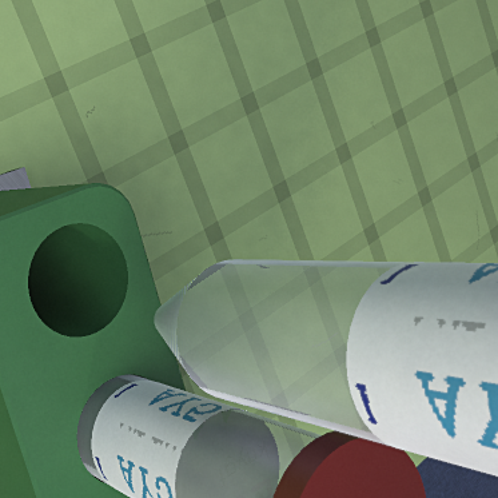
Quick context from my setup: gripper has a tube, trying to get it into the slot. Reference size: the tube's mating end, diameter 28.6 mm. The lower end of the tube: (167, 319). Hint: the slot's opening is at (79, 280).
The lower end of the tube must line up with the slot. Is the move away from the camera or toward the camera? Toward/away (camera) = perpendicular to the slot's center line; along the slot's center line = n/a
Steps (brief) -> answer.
Tip at (167, 319), slot at (79, 280)
Gap along the axis ≈ 24.9 mm
Pushed straight in, it lands at (112, 308)
Its miss has a component of 37.0 px away from the camera
Scale that way ≈ 3.34 px/mm
Offset = 37.0 / 3.34 = 11.1 mm
Answer: toward

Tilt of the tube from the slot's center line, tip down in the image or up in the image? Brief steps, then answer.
Tip at (167, 319)
50 mm back along its center line: (319, 341)
If it were straight, that would be at (328, 350)
The difference has a component of 7.7 px up in the image
At about 5.65 px/mm, that's 7.7 / 5.65 = 1.4 mm
Its rear end leans asin(1.4 / 50) = 2° that way, so its tip points down in the image
Answer: down

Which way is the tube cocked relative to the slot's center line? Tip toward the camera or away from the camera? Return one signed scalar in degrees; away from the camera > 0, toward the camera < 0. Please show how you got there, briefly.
Tip at (167, 319)
50 mm back along its center line: (319, 341)
If it were straight, that would be at (328, 350)
The difference has a component of 9.4 px toward the camera
At about 4.1 px/mm, that's 9.4 / 4.1 = 2.3 mm
Its rear end leans asin(2.3 / 50) = 3° that way, so its tip points away from the camera
Answer: 3

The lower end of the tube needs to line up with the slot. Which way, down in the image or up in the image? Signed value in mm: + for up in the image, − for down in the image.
5.9
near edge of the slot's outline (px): (28, 271)
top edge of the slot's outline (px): (89, 224)
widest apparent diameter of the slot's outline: 114 px
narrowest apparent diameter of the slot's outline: 99 px
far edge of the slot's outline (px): (127, 288)
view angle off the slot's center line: 29 deg
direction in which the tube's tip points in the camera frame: [-0.43, 0.03, 0.90]
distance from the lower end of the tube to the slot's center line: 12.5 mm
